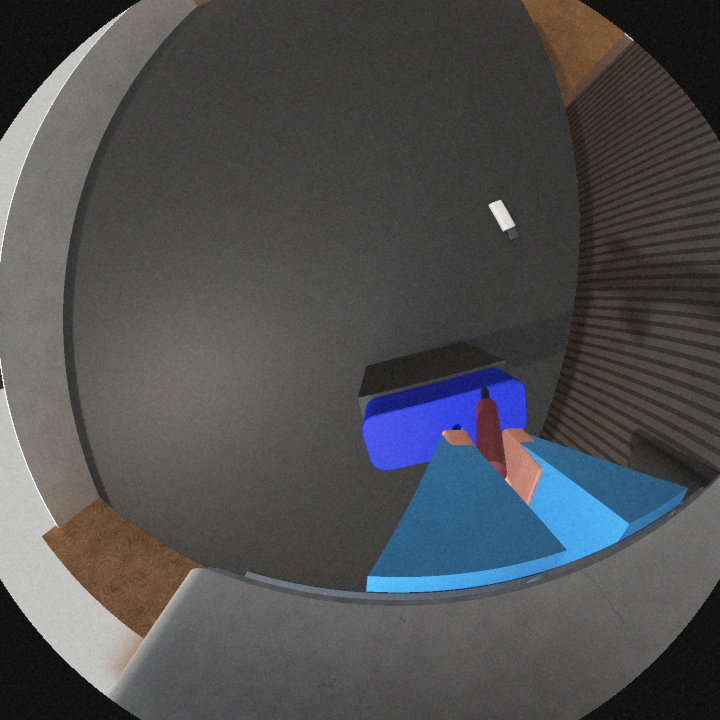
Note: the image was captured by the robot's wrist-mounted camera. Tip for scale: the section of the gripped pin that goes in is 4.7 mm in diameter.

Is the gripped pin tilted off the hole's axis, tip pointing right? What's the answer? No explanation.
yes

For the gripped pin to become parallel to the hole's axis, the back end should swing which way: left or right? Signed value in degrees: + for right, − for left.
18

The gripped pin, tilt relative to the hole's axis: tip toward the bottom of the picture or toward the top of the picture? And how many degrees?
up, 4 deg

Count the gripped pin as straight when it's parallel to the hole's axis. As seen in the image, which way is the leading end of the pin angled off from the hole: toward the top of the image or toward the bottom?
top

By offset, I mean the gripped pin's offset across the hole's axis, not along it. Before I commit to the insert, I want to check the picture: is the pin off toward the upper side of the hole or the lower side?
It's off toward the upper side in the picture.

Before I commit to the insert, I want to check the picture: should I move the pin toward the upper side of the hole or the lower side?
Move it toward the lower side in the picture.

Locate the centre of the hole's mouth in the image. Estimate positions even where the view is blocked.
(457, 429)

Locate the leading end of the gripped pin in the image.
(483, 386)

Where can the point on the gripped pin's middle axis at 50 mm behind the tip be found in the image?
(488, 431)

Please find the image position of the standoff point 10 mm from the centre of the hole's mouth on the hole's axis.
(462, 437)

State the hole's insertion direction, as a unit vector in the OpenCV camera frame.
[0.08, -0.19, 0.98]

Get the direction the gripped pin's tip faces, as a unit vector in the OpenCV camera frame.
[0.39, -0.24, 0.89]

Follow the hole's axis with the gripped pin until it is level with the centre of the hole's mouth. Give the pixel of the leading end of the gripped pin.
(483, 386)

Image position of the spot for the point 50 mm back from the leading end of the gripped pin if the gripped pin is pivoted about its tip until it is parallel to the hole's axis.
(527, 423)

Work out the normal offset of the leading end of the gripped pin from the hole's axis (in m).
0.028 m
